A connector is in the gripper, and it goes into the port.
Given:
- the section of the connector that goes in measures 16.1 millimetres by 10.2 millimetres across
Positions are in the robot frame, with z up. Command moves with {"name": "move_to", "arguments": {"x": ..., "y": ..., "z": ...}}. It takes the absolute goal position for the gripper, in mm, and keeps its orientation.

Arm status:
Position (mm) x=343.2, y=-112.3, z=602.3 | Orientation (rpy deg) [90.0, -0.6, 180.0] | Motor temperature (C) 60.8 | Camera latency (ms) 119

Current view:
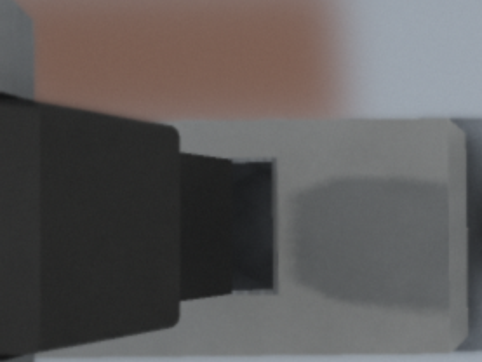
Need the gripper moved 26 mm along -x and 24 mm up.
{"name": "move_to", "arguments": {"x": 317.2, "y": -112.3, "z": 626.3}}
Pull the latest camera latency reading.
119 ms
